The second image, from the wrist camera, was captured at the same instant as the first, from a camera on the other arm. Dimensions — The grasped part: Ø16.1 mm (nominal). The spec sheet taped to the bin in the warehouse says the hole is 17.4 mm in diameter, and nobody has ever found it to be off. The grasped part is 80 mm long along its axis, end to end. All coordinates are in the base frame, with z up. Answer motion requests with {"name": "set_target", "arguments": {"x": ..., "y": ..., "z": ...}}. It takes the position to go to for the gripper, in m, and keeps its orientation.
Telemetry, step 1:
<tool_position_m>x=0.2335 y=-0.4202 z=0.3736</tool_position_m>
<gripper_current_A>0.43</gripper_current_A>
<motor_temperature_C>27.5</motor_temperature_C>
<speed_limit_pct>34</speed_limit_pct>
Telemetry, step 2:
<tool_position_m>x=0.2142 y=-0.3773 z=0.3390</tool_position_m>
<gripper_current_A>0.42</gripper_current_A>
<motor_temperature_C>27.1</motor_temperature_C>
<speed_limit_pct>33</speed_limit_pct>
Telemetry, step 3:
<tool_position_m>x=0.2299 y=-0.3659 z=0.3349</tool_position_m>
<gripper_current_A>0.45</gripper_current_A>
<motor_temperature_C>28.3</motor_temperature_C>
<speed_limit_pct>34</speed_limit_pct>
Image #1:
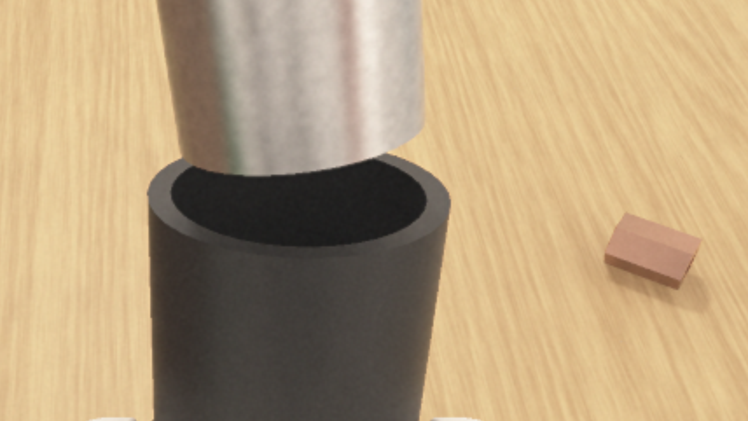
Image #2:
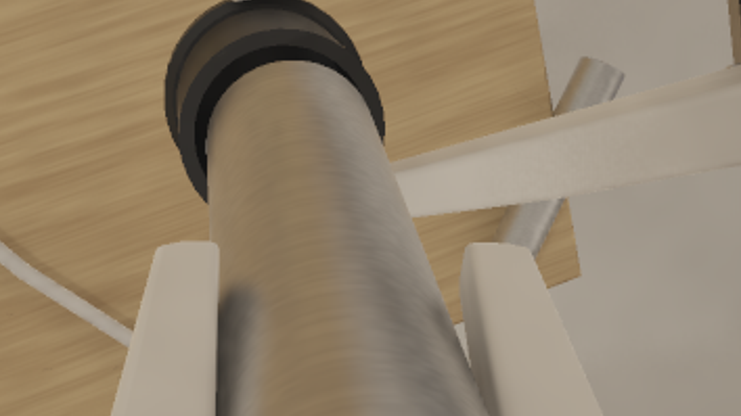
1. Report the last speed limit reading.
34%
